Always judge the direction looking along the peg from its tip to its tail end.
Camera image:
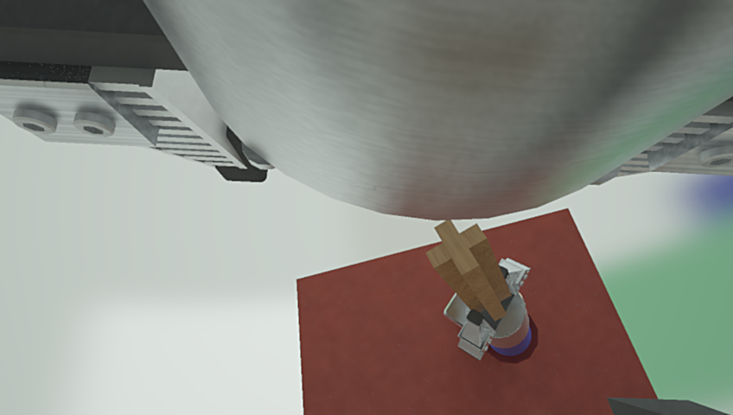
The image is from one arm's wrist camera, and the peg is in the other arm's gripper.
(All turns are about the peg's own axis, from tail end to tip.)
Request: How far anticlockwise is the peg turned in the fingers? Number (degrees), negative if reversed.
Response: -31.4

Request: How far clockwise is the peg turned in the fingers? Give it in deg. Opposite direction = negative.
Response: 31.4
